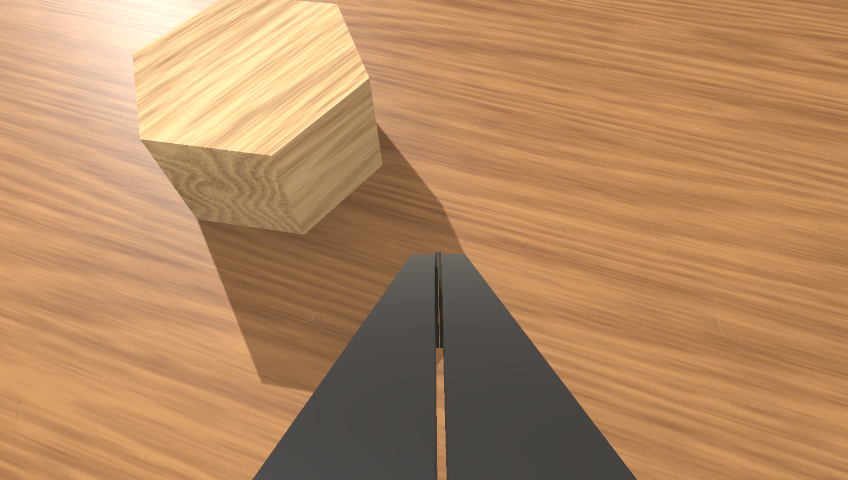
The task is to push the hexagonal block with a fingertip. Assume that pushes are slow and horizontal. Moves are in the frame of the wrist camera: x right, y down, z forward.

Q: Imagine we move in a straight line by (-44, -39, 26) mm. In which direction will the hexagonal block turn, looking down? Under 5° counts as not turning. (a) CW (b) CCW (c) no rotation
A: c

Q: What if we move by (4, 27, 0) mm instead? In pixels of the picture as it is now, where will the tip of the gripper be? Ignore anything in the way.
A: (452, 367)

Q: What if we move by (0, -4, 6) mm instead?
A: (437, 256)

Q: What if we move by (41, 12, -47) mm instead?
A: (653, 346)

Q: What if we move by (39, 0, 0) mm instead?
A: (576, 271)

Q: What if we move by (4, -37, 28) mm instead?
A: (447, 155)
